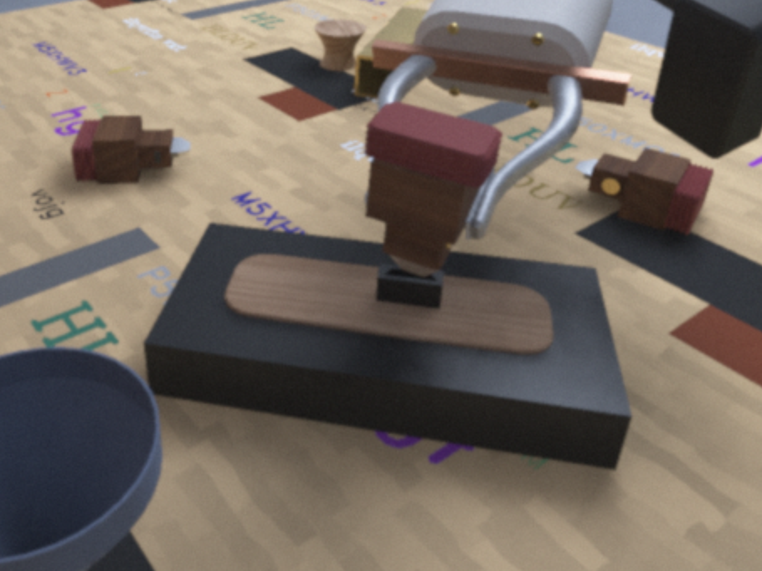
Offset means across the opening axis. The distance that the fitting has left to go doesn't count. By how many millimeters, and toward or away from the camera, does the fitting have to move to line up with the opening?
3.2 mm away from the camera.
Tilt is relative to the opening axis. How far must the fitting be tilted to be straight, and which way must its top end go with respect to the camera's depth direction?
5 degrees, top end away from the camera
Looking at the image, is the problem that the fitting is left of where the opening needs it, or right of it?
It's right of it.
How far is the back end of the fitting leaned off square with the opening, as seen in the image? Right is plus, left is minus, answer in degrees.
2°
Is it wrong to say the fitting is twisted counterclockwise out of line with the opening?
Yes
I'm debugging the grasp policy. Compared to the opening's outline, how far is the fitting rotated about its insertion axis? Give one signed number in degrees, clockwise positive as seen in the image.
17°
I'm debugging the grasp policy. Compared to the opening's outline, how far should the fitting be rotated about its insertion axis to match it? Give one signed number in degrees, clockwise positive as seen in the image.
-17°
